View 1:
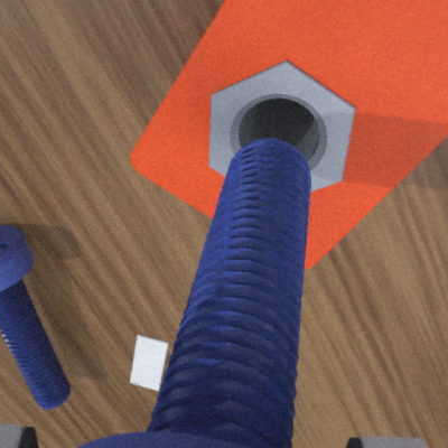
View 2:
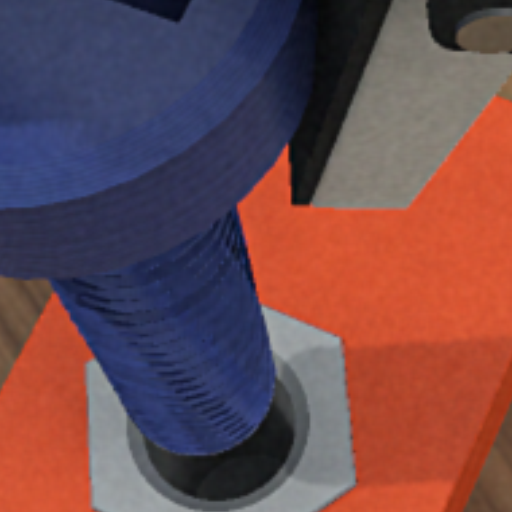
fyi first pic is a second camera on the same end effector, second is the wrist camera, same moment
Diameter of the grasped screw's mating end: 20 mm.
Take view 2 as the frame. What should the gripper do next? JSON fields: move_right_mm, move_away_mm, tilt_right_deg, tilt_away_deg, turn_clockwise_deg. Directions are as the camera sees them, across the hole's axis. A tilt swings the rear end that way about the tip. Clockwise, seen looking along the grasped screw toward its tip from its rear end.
{"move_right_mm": 0.4, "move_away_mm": -0.1, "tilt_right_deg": 0, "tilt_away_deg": 0, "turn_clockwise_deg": 0}
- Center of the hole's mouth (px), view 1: [277, 139]
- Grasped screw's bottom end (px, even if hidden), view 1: [269, 174]
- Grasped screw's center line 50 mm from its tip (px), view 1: [242, 318]
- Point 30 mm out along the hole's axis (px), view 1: [266, 199]
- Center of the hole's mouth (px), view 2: [217, 422]
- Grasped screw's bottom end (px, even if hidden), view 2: [199, 383]
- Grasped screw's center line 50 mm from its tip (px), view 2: [138, 231]
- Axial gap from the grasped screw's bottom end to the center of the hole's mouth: 19 mm
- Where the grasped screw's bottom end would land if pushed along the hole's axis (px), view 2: [214, 422]
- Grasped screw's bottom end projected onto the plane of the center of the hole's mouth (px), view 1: [276, 139]
